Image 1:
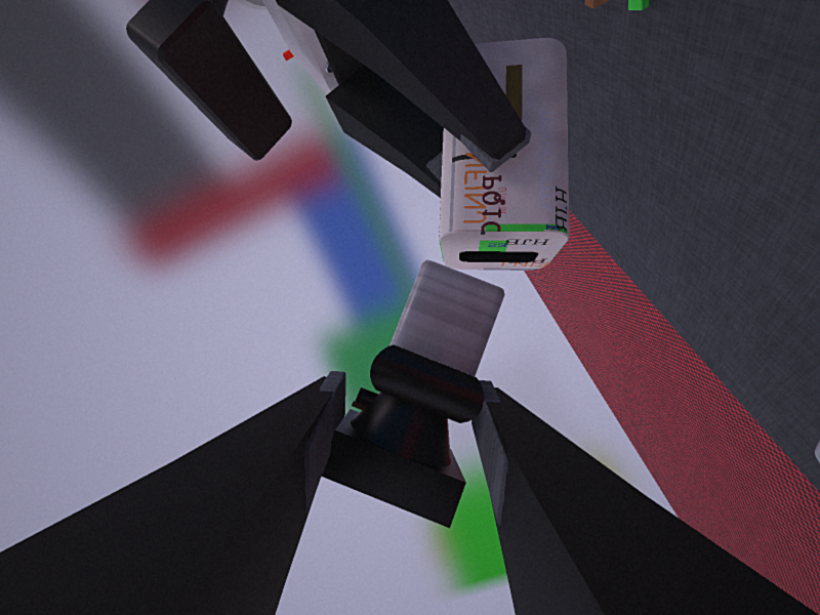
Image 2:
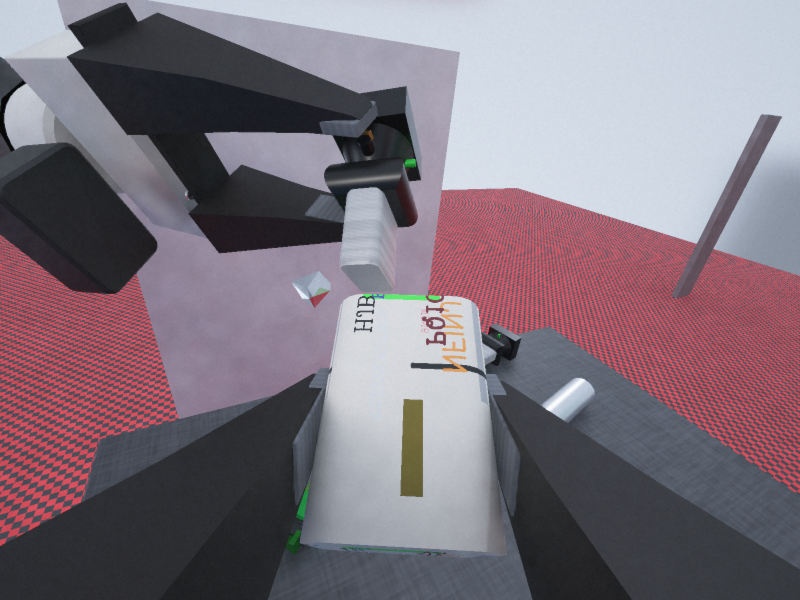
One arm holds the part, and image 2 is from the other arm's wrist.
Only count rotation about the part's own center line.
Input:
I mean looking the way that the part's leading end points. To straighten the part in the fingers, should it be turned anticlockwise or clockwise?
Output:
Anticlockwise
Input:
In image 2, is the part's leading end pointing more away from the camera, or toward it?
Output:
Toward
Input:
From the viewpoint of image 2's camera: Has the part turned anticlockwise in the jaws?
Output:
Yes
